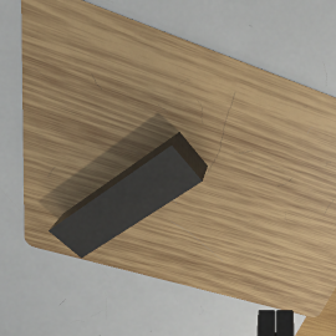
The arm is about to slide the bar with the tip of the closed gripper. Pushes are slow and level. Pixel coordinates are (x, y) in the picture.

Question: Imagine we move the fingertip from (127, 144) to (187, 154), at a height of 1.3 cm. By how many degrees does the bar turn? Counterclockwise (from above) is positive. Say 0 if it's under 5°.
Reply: -18
